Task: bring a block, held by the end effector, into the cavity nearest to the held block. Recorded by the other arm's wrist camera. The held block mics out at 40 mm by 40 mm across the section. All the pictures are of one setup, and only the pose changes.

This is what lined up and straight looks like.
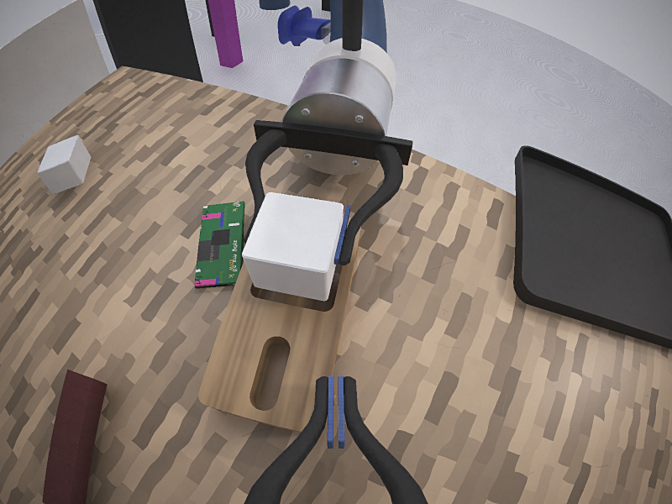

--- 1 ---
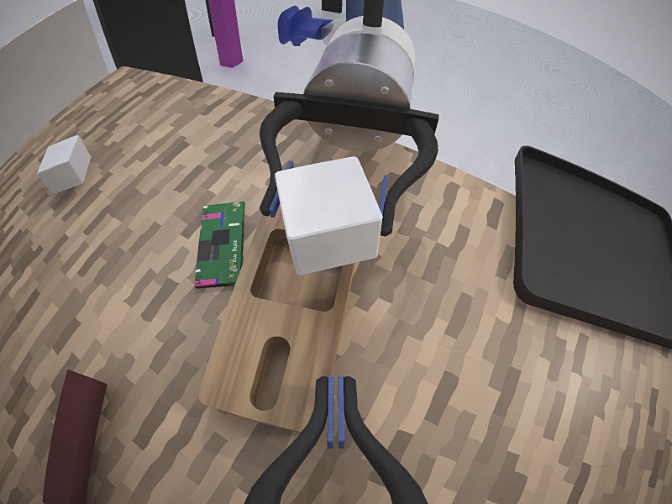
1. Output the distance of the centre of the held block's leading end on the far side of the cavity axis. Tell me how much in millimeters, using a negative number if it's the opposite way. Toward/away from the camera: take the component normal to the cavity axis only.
4.4
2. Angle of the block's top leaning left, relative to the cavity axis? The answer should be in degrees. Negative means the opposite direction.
2.8
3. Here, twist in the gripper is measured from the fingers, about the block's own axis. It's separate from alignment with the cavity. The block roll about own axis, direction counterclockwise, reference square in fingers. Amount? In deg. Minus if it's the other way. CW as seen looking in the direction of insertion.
25.3
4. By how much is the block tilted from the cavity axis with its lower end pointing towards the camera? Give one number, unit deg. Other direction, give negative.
0.3
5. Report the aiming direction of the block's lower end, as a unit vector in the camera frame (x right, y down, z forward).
[0.03, 0.53, 0.85]

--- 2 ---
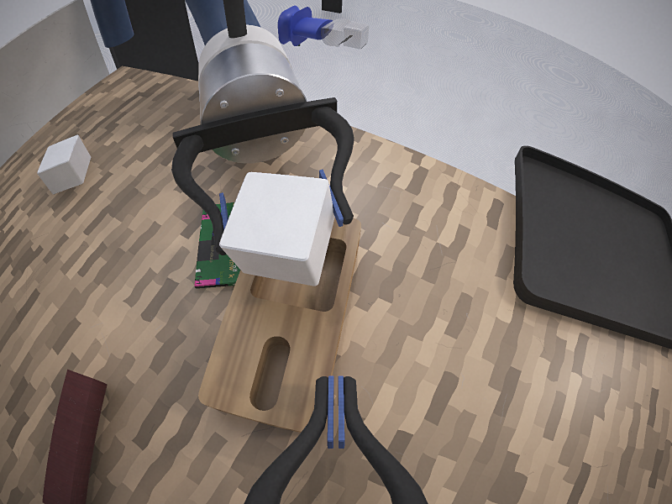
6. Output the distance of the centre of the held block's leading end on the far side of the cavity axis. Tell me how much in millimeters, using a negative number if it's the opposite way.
2.0
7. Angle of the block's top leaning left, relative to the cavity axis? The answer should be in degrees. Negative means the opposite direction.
7.6
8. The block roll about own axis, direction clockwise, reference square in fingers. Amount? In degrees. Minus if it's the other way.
29.4
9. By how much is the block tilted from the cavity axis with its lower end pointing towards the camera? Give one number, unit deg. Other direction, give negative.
-6.0
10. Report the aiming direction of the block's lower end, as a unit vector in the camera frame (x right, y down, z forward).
[0.09, 0.42, 0.90]

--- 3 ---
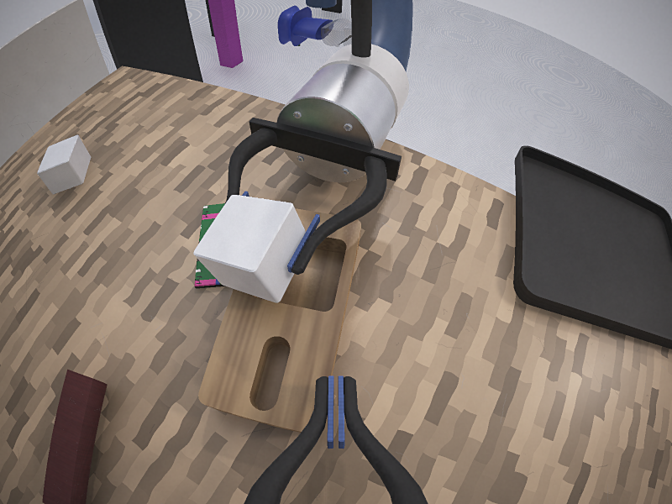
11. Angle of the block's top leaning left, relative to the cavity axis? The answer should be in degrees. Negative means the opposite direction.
12.5
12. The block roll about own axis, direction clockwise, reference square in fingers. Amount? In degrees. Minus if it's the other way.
-0.3
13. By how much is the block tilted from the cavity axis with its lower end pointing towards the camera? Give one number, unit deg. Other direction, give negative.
6.5
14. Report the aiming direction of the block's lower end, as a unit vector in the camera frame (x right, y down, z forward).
[0.22, 0.56, 0.80]

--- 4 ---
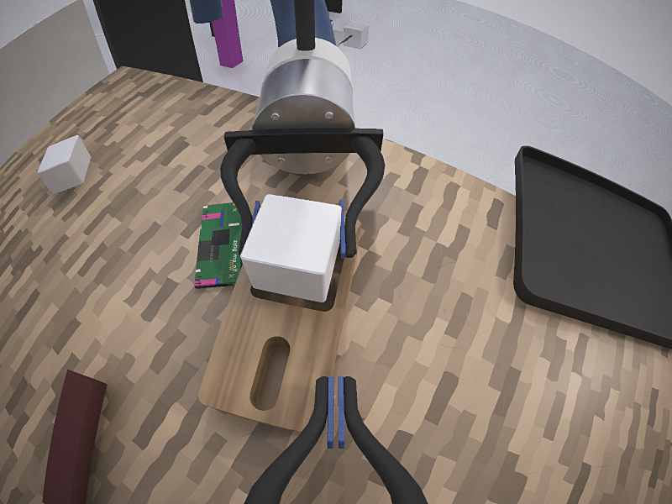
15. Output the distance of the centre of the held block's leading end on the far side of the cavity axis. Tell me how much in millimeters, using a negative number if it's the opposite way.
0.2
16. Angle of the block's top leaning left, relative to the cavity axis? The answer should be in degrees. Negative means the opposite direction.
0.0
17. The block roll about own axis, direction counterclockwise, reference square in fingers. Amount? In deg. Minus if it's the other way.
-12.8
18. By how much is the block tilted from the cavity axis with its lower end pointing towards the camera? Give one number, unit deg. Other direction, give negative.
0.0
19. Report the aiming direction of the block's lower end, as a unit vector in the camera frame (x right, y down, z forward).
[-0.02, 0.53, 0.85]

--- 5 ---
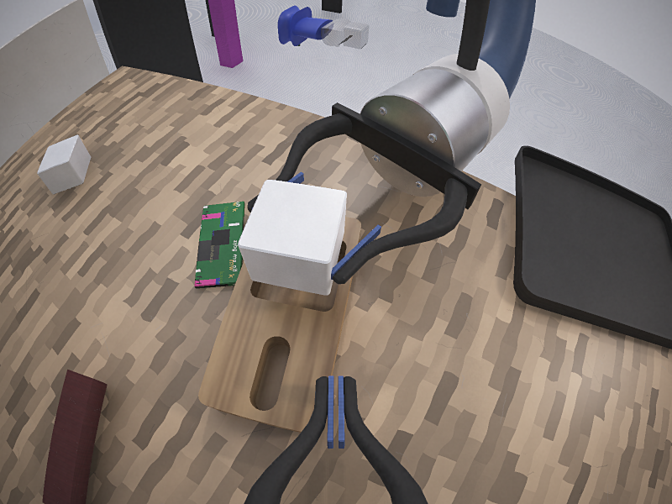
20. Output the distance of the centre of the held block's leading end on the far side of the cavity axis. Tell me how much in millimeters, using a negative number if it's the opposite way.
-2.5
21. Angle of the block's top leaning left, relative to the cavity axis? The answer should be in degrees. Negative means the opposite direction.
-0.3
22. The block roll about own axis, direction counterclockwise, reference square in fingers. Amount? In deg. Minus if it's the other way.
30.6
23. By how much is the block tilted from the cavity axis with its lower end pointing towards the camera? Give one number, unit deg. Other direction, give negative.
0.1
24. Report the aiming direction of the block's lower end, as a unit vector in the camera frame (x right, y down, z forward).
[-0.02, 0.54, 0.84]

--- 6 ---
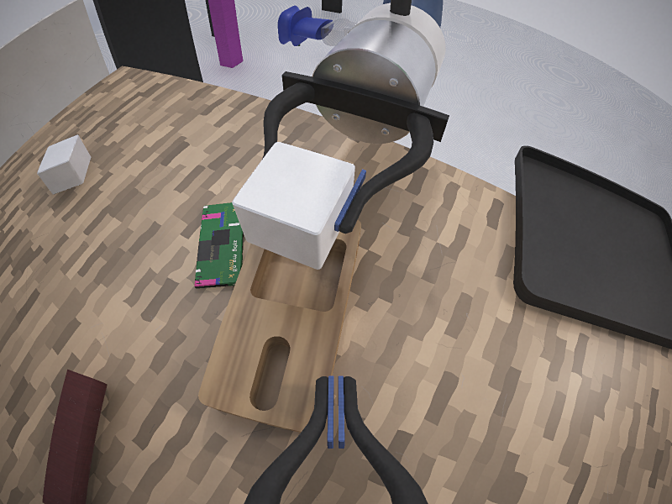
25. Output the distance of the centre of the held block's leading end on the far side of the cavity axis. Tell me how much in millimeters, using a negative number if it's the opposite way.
6.9
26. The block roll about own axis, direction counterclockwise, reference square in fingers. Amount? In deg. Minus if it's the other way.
0.0
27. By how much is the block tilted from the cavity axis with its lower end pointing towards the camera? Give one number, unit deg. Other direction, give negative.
-3.3
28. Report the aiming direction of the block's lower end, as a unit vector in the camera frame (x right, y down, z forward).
[-0.02, 0.48, 0.88]

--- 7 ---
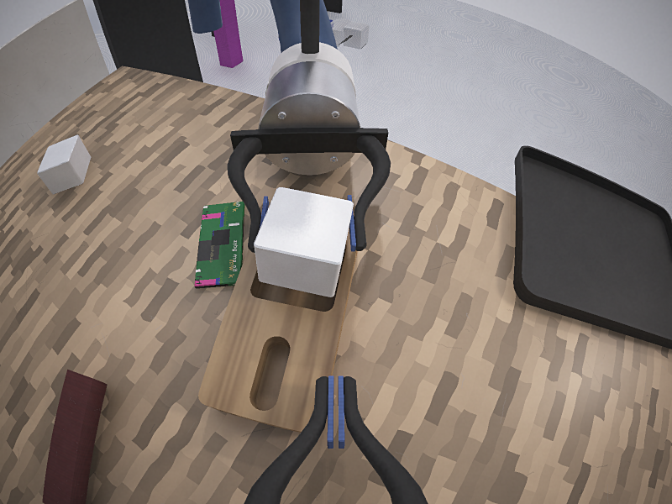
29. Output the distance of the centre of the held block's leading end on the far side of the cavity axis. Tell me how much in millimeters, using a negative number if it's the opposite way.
0.9
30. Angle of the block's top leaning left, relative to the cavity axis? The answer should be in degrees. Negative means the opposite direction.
-5.9
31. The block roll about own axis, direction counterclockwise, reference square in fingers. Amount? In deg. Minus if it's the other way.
-12.3
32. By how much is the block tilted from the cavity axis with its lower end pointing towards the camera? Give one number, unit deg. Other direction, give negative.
3.1
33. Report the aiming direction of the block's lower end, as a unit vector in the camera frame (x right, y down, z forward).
[-0.11, 0.59, 0.80]
